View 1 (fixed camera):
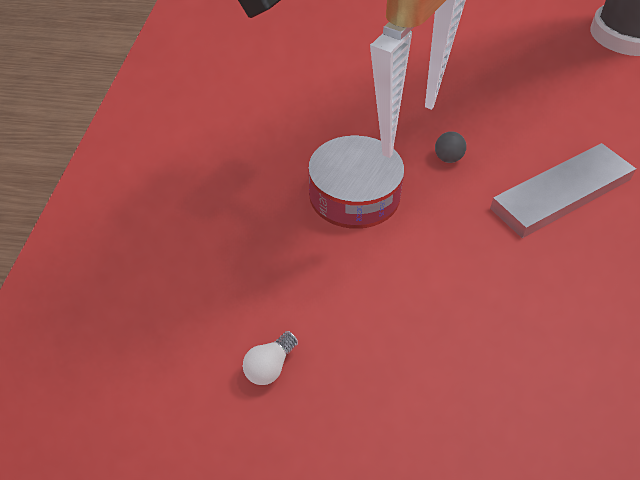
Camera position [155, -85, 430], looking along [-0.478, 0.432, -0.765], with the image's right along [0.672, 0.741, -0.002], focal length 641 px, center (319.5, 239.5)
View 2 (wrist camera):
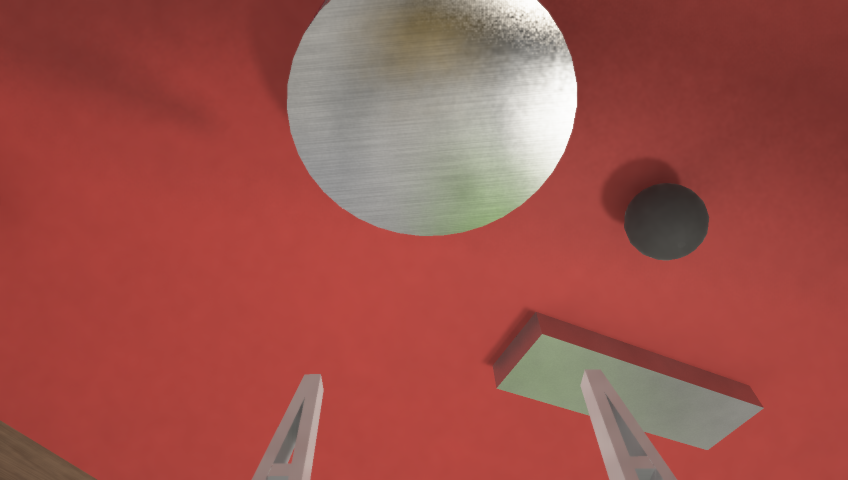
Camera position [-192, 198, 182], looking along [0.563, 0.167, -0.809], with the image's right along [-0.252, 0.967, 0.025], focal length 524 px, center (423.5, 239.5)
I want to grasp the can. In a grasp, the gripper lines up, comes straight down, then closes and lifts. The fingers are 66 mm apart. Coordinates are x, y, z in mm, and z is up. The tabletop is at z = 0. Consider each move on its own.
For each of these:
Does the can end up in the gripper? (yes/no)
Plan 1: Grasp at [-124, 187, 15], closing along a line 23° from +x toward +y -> no
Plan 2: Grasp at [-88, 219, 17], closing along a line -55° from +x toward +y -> no
